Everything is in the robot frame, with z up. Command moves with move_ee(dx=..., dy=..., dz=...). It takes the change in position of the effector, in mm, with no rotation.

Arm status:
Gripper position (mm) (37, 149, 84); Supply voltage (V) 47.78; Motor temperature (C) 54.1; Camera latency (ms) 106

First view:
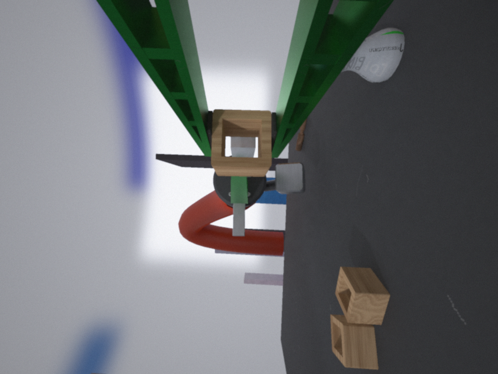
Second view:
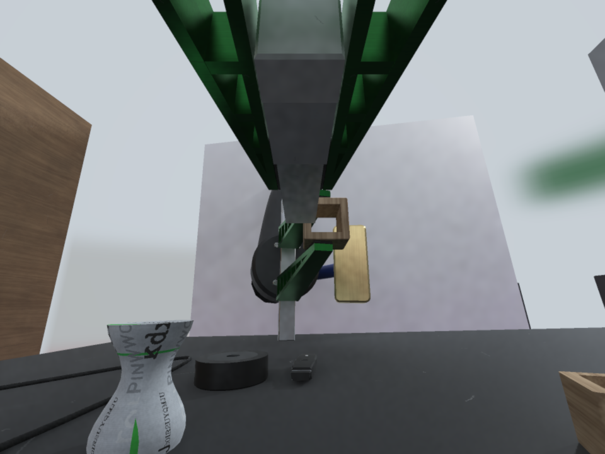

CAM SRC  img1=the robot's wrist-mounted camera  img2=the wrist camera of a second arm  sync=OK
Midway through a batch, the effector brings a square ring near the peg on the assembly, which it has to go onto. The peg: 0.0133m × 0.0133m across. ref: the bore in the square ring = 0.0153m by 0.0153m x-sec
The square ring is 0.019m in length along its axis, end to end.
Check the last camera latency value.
106 ms
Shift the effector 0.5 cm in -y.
move_ee(dx=0, dy=-5, dz=0)
